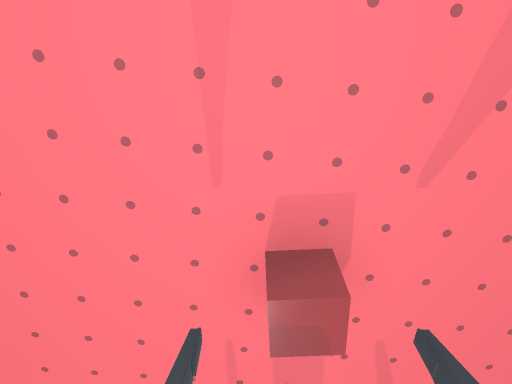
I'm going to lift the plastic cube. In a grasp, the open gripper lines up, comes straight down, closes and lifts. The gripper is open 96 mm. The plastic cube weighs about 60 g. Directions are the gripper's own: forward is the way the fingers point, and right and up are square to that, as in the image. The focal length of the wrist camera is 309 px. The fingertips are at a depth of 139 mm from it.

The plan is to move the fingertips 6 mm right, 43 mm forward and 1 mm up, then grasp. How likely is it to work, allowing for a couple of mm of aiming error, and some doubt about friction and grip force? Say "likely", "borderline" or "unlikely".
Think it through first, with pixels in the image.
Open fingertips: [224, 270] and [390, 270]
Their height above the table: 13 mm
Way in: clear.
The fingers overlap it by 28 mm from their tips.
Width at the pads: 40 mm
Once gripped, the pads press on it head-on.
Weight: about 60 g
Center of mass: [302, 300], 15 mm horizontally from the middle of where it's gripped
The pads can hold that.
Answer: likely
